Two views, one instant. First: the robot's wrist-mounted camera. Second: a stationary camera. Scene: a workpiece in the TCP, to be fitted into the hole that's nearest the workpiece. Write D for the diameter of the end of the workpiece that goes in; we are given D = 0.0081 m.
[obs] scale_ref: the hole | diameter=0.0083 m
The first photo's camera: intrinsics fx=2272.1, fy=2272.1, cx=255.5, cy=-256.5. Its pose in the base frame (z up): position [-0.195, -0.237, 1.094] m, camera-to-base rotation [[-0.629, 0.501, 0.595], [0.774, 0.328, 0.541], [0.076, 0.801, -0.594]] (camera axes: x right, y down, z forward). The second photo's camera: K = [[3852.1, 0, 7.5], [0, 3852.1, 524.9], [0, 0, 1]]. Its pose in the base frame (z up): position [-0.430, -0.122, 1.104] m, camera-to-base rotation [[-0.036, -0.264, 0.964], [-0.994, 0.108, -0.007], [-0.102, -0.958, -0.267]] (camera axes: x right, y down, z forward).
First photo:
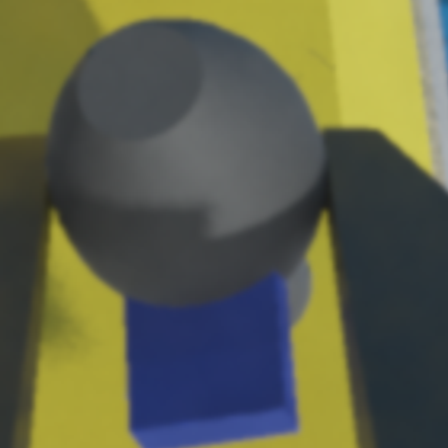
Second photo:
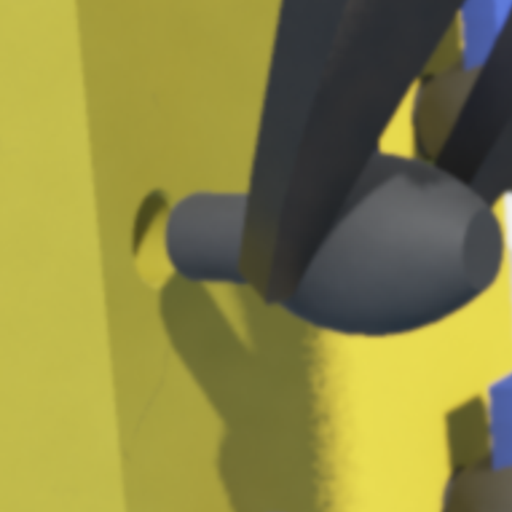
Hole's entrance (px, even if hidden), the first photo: [215, 318]
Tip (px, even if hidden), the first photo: [255, 293]
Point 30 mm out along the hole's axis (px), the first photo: [57, 136]
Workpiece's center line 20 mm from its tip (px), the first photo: [185, 165]
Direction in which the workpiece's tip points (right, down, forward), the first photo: [0.21, 0.57, 0.80]
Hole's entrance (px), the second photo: [157, 238]
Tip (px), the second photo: [186, 236]
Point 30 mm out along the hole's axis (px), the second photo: [451, 244]
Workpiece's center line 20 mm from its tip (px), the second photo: [374, 244]
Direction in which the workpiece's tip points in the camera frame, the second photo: [-0.80, -0.08, 0.60]
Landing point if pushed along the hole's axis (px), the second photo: [131, 235]
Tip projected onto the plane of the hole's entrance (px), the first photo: [280, 324]

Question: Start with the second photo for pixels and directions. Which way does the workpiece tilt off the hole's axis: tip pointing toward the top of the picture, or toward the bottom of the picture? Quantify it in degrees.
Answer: Up, 1 deg

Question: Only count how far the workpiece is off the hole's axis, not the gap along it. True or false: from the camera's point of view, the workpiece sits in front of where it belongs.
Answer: True

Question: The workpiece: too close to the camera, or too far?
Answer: Too close

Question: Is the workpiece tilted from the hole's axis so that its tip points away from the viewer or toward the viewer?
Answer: Away

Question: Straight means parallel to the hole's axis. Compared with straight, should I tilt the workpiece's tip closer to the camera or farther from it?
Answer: Closer to the camera.

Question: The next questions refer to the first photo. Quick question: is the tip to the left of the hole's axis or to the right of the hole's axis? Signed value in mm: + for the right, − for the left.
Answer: +4.7
